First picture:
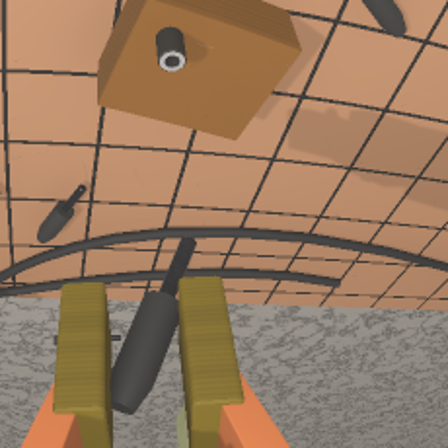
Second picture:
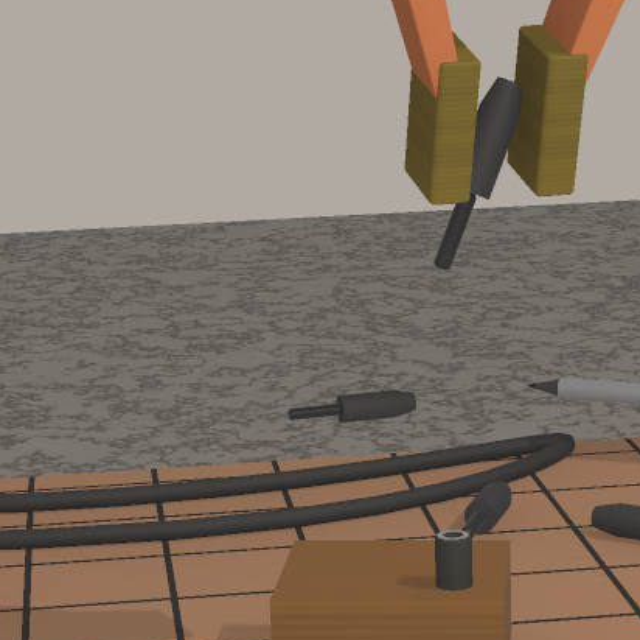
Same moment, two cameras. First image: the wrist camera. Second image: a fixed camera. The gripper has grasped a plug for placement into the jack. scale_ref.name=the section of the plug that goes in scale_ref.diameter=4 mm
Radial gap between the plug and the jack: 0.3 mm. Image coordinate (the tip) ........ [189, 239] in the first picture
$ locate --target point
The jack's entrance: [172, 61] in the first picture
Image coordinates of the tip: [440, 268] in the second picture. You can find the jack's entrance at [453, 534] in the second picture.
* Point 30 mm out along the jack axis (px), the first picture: [180, 133]
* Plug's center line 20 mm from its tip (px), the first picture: [160, 310]
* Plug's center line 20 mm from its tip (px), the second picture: [472, 184]
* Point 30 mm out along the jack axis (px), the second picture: [450, 407]
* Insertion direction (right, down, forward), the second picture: [0.03, 0.97, 0.24]
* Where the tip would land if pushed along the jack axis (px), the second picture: [447, 530]
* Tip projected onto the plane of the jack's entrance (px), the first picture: [172, 72]
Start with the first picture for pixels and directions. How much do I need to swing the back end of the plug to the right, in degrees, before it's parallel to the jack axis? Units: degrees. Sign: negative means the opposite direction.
23
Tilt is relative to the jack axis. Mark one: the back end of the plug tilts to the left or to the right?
left
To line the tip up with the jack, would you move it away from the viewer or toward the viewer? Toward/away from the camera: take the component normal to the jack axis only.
Toward
